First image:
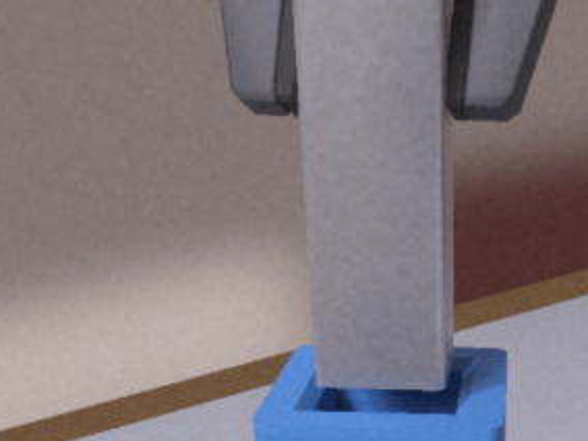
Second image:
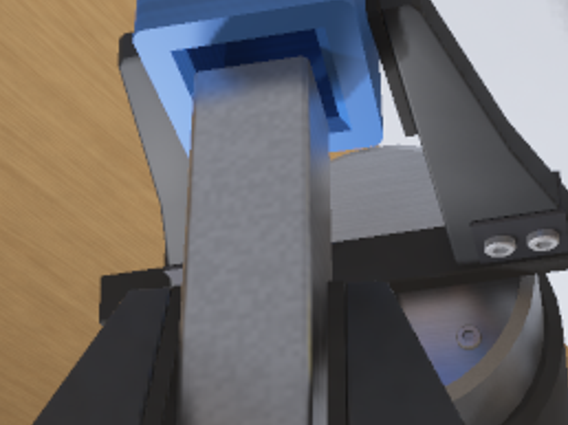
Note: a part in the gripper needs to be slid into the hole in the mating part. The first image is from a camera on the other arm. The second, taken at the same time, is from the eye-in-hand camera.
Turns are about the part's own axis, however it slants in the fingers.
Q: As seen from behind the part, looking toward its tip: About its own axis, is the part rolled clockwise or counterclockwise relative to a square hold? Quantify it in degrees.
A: Counterclockwise, 9°
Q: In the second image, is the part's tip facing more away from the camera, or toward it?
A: Away
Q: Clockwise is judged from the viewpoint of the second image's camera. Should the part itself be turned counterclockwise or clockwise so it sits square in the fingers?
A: Clockwise
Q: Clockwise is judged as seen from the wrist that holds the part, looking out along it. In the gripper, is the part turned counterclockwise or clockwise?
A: Counterclockwise
